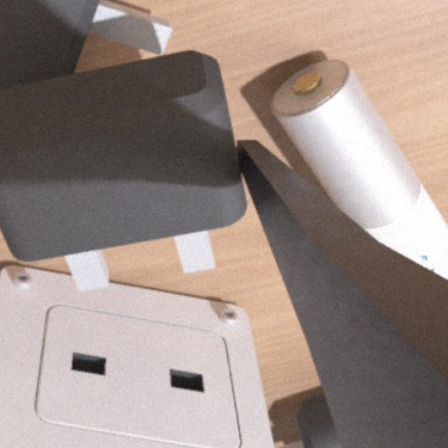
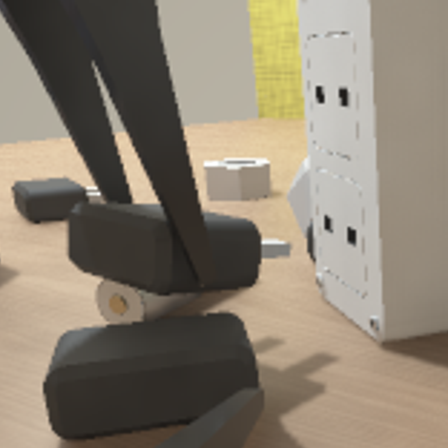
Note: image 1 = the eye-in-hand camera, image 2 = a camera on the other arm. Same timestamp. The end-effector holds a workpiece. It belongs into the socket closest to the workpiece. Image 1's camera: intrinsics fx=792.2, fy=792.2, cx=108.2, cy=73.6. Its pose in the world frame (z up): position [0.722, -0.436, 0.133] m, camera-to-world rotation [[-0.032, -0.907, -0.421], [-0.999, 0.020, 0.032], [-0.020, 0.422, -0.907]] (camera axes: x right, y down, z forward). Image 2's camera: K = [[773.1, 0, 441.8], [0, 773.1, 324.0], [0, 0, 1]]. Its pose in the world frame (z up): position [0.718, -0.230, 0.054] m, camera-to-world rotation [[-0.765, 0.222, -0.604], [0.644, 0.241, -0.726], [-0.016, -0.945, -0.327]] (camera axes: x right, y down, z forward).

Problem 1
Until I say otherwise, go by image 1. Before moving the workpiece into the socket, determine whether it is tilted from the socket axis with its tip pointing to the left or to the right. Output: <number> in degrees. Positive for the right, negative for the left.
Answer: +22
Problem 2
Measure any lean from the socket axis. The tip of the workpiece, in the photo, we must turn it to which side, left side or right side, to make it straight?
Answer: left
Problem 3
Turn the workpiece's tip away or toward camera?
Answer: toward
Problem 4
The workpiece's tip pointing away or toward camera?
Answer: away
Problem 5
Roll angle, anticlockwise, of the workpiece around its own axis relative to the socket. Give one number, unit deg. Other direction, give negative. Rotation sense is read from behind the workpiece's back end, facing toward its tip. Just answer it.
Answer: +1
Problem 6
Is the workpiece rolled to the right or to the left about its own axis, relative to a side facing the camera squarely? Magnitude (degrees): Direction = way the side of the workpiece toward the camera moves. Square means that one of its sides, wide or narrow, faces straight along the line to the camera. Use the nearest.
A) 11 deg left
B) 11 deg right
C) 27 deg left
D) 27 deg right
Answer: A
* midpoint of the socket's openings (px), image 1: (138, 372)
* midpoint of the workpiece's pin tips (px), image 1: (146, 273)
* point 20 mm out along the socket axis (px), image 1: (159, 302)
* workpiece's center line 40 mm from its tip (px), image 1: (98, 125)
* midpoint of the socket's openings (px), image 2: (339, 230)
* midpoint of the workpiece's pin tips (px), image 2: (259, 243)
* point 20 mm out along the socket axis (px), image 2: (277, 237)
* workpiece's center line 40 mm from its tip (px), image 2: (136, 246)
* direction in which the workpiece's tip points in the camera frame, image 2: [0.61, -0.10, 0.79]
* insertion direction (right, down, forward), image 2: [0.89, -0.16, 0.42]
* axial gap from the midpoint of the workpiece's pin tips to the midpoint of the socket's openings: 26.5 mm
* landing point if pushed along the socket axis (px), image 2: (344, 233)
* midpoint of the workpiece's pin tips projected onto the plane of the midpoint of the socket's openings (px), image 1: (119, 368)
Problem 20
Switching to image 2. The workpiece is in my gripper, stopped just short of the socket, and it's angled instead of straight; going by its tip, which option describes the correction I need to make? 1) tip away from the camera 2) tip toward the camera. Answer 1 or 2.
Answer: 2
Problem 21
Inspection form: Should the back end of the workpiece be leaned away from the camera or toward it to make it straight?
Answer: The back end should be leaned 27° away from the camera.
